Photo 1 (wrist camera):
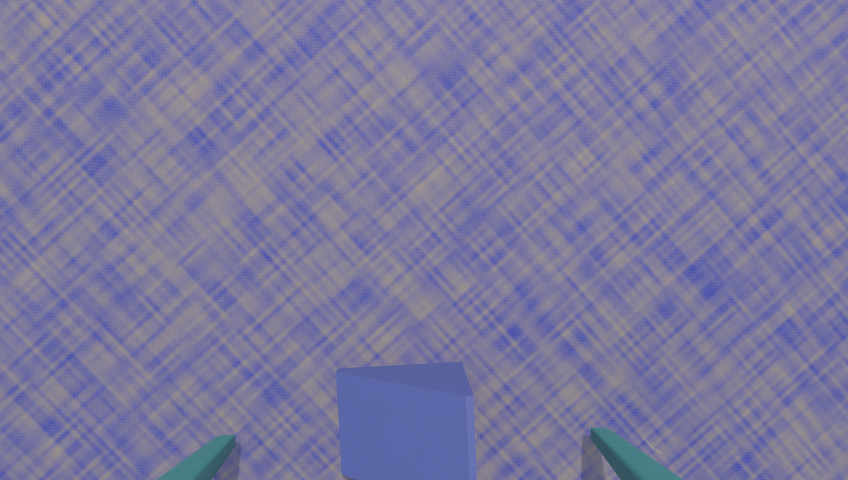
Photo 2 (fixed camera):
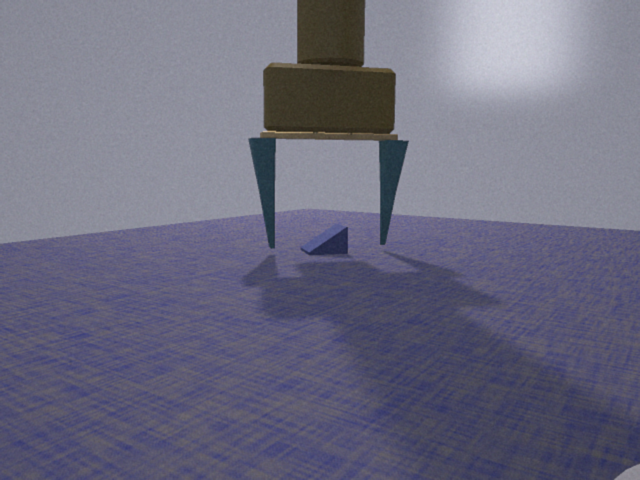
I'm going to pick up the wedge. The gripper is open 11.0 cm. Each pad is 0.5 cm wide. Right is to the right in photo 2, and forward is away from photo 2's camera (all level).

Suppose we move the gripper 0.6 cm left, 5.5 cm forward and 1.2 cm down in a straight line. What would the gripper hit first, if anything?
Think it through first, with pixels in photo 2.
Path of the gripper's tip: (328, 246) to (322, 249)
Height above the table: 0.6 cm to -0.7 cm
After 2.8 cm, a finger hits the table at (378, 246).
Answer: The table
